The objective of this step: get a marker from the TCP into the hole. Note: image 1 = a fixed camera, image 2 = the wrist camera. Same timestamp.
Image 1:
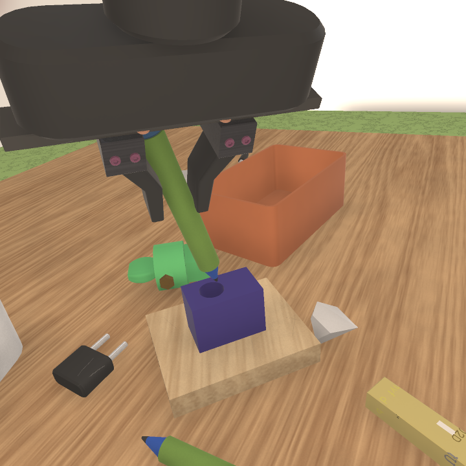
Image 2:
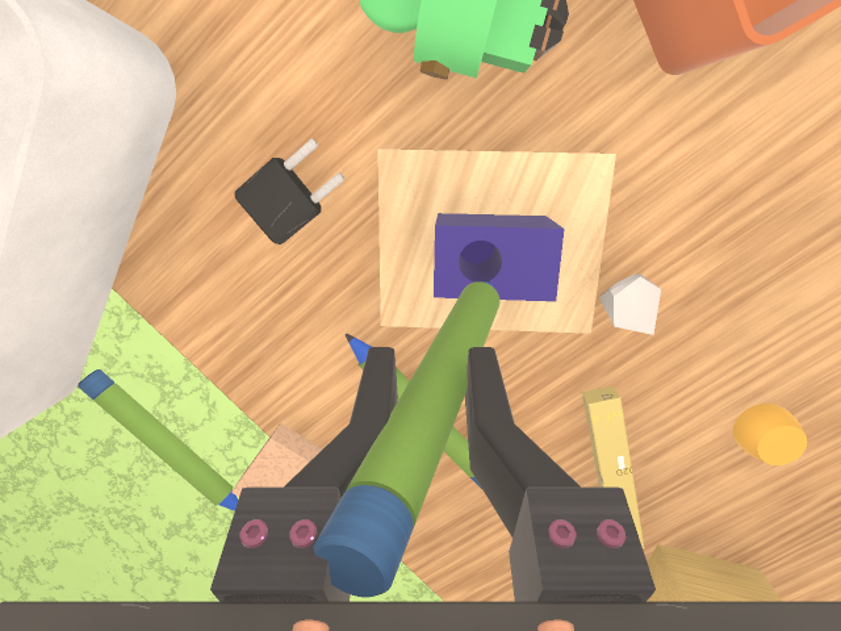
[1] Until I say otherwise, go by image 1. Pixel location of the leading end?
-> (216, 280)
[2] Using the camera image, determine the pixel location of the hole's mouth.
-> (211, 289)
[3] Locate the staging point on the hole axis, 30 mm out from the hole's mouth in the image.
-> (205, 251)
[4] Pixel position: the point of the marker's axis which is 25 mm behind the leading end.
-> (204, 254)
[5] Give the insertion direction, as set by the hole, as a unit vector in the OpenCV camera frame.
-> [0.10, 0.87, 0.49]
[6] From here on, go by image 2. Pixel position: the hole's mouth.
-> (480, 261)
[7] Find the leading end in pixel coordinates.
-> (488, 282)
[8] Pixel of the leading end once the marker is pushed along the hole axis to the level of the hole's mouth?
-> (487, 275)
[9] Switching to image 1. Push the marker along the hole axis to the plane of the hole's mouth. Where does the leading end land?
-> (218, 292)
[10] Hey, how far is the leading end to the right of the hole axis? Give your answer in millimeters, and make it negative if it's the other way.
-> 4.2
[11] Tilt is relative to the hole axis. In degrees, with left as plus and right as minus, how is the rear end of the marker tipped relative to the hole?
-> +12°
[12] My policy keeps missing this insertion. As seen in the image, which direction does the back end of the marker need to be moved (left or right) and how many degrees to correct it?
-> Right, 12 degrees
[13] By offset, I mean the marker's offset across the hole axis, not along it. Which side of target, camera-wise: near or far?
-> Near.
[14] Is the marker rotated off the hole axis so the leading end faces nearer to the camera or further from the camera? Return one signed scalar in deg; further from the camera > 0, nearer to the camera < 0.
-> 11
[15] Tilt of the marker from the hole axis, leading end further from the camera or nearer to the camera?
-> further
